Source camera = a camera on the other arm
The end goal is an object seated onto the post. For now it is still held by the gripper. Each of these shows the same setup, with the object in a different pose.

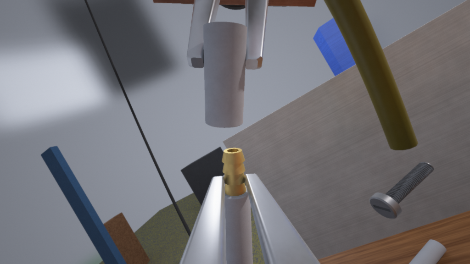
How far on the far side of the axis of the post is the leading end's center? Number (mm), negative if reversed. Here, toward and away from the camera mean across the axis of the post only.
-12.5
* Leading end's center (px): (224, 122)
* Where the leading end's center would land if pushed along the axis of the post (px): (226, 159)
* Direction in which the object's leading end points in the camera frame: [-0.03, 0.95, 0.31]

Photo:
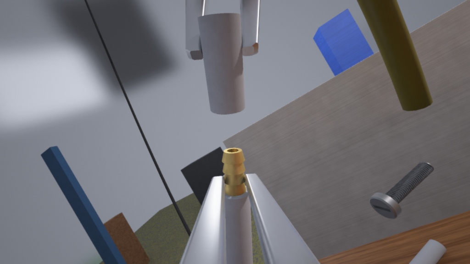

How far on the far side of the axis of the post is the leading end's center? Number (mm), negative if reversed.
-5.7
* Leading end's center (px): (227, 108)
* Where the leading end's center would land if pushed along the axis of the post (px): (230, 154)
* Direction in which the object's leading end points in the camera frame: [0.07, 0.90, 0.44]

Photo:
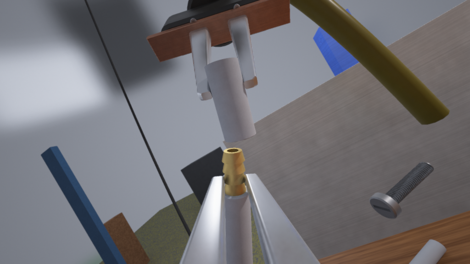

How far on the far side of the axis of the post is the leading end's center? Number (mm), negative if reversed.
-2.1
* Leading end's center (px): (240, 137)
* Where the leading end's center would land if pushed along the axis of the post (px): (241, 151)
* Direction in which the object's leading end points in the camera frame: [0.26, 0.95, 0.17]

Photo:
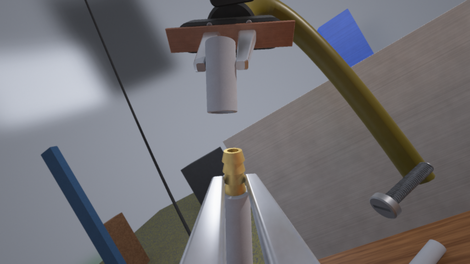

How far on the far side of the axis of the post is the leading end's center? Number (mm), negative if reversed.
6.0
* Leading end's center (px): (222, 112)
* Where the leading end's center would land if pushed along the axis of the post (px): (224, 147)
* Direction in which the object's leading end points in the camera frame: [0.03, 1.00, 0.01]

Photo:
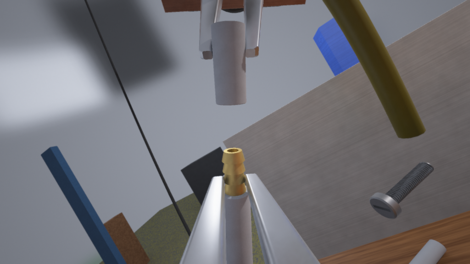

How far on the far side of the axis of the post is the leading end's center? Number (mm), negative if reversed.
6.2
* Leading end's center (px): (231, 103)
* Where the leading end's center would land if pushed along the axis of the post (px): (233, 146)
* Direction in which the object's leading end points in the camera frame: [0.04, 0.96, 0.29]

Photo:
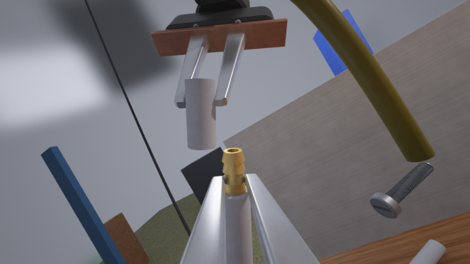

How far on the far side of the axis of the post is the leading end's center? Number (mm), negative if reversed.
10.1
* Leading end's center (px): (202, 146)
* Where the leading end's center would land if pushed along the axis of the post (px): (202, 147)
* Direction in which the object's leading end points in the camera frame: [0.00, 0.99, 0.16]

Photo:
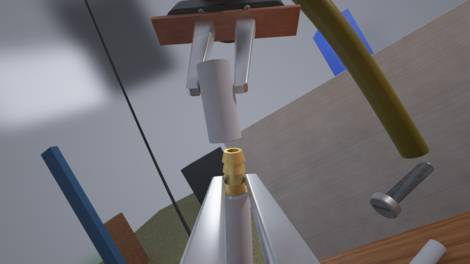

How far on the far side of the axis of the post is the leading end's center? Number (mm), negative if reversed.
-2.9
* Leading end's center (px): (225, 139)
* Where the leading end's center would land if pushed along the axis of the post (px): (226, 152)
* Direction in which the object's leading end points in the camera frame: [0.15, 0.98, 0.13]

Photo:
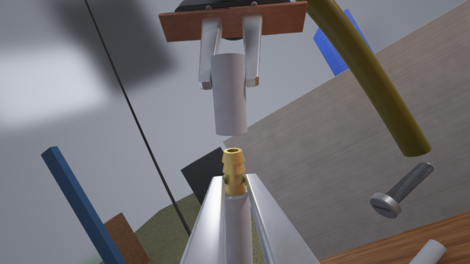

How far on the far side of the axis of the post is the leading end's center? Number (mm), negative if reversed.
0.0
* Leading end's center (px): (231, 132)
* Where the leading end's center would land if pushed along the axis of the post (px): (232, 150)
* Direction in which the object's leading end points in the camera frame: [0.05, 0.98, 0.20]
